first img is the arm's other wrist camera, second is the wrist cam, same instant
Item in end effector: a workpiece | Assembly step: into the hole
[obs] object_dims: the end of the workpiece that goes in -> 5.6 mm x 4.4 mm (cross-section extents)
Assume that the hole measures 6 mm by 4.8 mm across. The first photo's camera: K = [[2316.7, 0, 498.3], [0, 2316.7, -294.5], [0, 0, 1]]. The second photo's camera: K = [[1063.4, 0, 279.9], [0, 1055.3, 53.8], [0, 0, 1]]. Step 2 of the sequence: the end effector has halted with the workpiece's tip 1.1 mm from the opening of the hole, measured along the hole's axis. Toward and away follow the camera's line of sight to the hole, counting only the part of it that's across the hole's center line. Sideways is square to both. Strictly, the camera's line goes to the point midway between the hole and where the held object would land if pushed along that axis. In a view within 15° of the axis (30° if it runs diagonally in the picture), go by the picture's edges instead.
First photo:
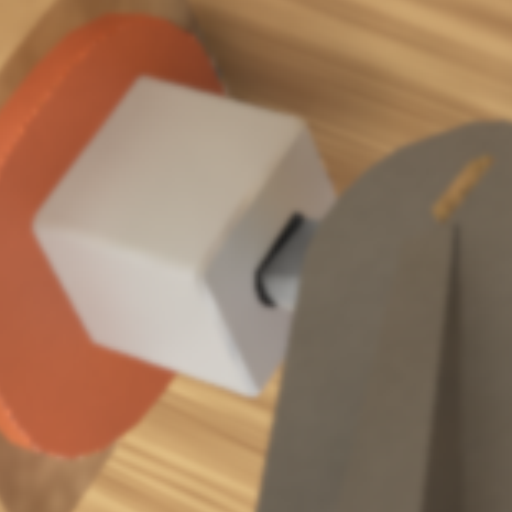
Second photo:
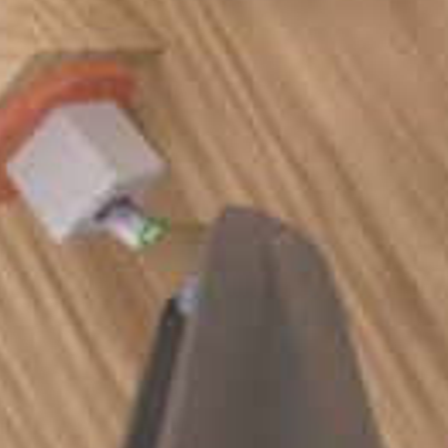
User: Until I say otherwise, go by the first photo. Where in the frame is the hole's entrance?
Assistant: [282, 259]
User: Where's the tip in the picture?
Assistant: [297, 264]
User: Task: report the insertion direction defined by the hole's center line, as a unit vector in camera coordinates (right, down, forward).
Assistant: [-0.86, -0.14, 0.49]
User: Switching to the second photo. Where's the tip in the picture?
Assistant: [120, 212]
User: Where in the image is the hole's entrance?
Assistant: [115, 206]
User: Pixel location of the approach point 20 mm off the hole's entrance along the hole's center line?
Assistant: [207, 326]
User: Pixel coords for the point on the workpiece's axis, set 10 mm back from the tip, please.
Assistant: [175, 245]
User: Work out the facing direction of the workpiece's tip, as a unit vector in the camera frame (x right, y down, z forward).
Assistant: [-0.78, -0.34, 0.52]
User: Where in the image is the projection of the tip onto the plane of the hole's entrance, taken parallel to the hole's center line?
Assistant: [115, 206]
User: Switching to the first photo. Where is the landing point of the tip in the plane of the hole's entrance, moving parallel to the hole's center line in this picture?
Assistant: [282, 259]
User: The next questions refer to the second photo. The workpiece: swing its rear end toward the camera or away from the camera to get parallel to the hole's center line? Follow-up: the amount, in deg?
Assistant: away, 23 degrees
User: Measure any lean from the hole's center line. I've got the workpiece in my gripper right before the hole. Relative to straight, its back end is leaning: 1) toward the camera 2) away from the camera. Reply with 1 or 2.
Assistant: 1
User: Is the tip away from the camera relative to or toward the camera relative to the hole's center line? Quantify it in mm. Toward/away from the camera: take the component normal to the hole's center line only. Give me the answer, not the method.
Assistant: 0 mm
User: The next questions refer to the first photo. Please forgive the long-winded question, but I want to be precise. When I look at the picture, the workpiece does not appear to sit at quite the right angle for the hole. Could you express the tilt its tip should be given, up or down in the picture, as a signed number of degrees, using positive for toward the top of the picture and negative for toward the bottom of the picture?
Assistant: +5°
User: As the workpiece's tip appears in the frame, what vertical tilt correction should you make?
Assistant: Tip tilted up
